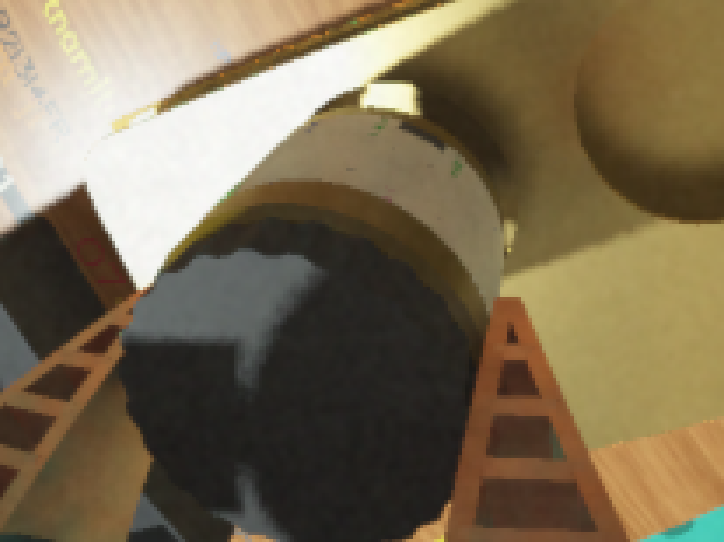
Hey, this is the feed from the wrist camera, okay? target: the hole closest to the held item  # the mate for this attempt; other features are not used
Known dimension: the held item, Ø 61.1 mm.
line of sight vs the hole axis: 29 degrees
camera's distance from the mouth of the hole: 20.6 cm
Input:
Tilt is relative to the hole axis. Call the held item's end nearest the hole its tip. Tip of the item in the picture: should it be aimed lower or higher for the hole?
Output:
higher
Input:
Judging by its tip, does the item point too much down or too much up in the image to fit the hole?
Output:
down
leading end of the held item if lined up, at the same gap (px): (378, 230)
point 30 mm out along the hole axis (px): (361, 256)
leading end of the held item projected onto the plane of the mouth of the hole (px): (396, 199)
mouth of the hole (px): (397, 201)
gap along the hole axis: 17.2 mm
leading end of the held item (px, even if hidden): (376, 229)
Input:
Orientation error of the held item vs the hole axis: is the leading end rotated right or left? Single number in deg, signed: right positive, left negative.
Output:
-6
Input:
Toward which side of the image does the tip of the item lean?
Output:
Left
